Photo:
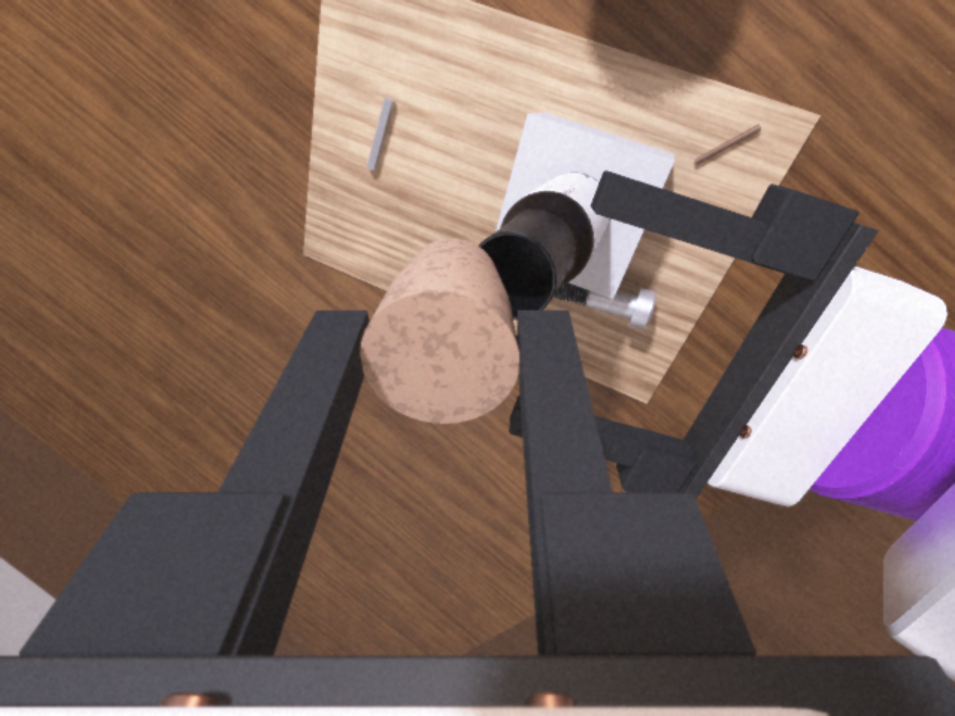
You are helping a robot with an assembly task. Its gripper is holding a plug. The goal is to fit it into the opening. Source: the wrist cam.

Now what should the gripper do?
Swing the plug's tail end 18° left and 6° toward the top of the picture, pivoting on its leading end. Shift the plug 4.9 mm right and 13.0 mm toward the bottom of the picture. Then push it straight in.

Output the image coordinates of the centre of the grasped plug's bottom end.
[453, 281]

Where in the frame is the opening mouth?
[511, 277]

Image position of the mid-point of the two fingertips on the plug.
[444, 327]

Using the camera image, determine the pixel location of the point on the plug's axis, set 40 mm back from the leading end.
[442, 353]

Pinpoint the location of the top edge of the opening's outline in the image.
[512, 235]

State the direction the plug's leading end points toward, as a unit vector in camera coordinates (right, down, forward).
[0.00, -0.55, 0.84]

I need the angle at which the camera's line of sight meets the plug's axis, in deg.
25°

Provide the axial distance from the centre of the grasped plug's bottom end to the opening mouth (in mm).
46.5 mm

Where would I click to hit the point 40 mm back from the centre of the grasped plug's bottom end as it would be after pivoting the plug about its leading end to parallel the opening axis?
[387, 334]

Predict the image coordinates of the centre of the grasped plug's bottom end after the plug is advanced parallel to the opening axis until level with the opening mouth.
[499, 244]

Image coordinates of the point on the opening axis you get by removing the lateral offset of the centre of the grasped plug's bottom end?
[469, 322]
